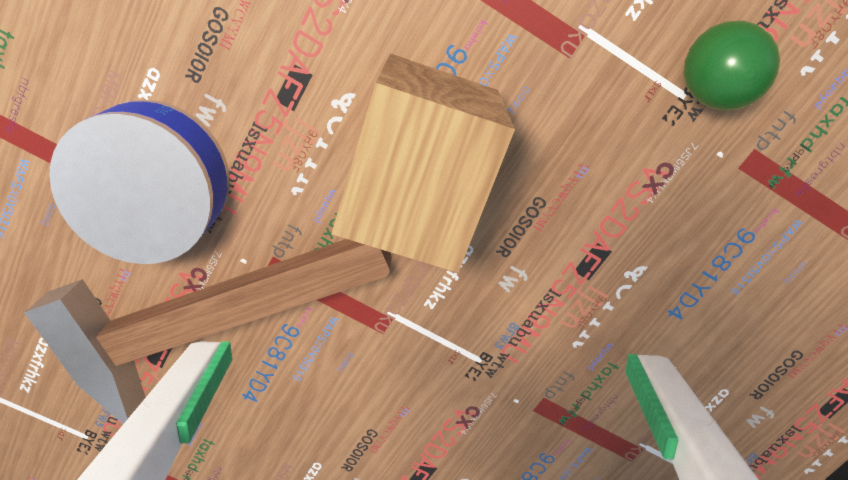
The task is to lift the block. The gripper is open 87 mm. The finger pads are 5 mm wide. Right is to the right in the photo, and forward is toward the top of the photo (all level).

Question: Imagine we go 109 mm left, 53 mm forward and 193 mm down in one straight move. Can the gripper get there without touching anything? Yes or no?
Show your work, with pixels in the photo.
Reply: Path of the gripper's tip: [428, 356] to [201, 19]
Height above the table: 233 mm to 40 mm
Nothing is in the way.
Answer: Yes
